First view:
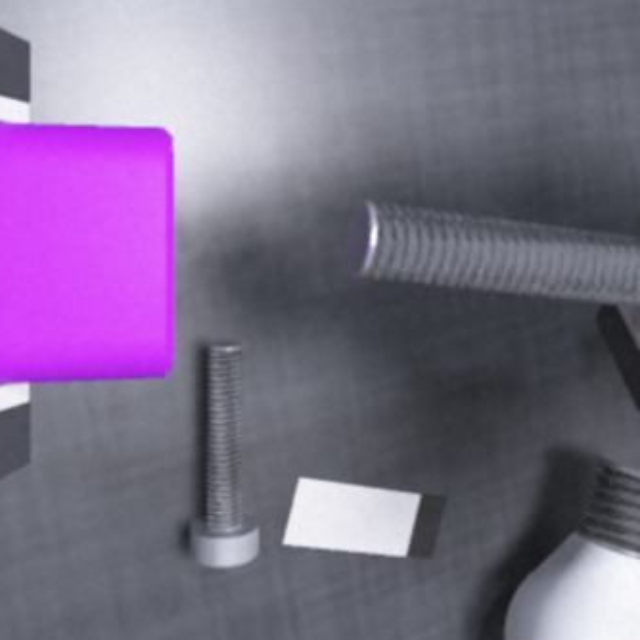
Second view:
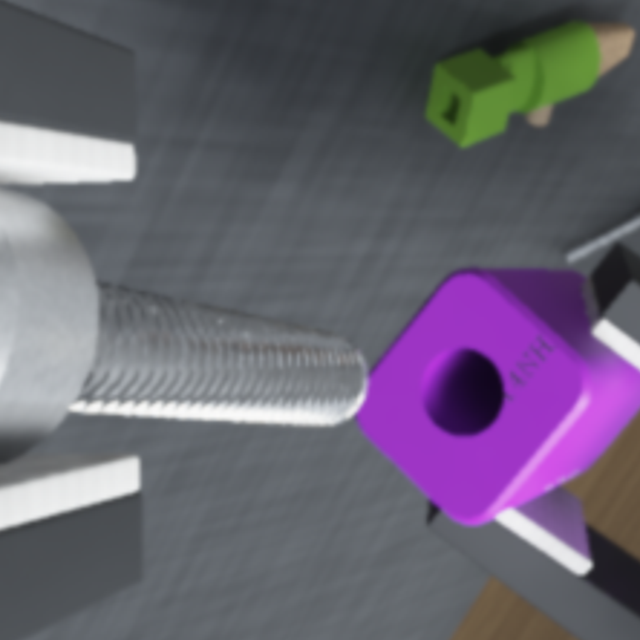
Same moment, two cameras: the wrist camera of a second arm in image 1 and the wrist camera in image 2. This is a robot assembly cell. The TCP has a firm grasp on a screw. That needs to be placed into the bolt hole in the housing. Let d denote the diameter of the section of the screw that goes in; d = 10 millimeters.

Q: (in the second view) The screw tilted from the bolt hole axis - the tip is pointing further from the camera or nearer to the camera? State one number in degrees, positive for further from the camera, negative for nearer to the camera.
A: +2
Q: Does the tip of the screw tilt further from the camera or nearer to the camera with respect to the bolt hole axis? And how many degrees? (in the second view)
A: 2° further
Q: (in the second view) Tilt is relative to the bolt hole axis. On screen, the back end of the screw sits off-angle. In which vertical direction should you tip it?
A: Down
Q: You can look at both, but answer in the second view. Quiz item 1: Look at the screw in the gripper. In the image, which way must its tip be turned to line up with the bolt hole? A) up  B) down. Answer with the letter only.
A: A
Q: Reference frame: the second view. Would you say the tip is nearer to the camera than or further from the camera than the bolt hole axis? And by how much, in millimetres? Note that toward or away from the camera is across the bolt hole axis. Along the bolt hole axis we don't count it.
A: 5 mm further
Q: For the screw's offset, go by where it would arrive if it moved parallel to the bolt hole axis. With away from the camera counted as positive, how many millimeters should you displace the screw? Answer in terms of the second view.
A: -5 mm
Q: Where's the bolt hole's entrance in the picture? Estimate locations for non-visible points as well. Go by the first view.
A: (169, 251)
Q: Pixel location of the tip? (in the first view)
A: (357, 238)
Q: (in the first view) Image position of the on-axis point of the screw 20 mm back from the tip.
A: (497, 255)
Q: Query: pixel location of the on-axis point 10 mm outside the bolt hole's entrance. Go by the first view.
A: (258, 251)
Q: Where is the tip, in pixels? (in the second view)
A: (326, 380)
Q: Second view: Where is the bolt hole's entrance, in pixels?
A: (462, 392)
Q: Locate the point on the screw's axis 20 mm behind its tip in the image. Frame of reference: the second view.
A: (223, 364)
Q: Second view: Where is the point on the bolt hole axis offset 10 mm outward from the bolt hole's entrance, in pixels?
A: (429, 399)
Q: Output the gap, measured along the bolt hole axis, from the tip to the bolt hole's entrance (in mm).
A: 23
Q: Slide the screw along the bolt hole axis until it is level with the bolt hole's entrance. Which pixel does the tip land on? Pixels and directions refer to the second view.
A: (417, 365)
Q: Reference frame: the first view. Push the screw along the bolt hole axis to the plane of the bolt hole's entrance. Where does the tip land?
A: (166, 238)
